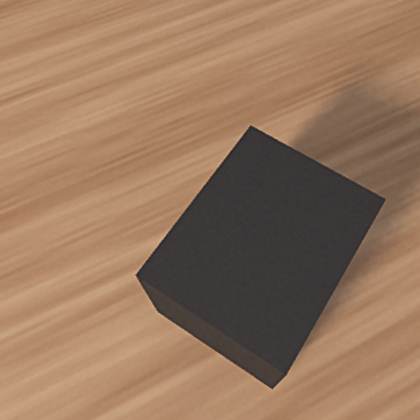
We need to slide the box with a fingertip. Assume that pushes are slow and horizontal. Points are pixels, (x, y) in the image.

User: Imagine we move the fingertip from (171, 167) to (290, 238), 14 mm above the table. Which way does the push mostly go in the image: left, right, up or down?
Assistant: right

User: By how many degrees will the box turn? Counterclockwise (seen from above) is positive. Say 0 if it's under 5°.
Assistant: -35
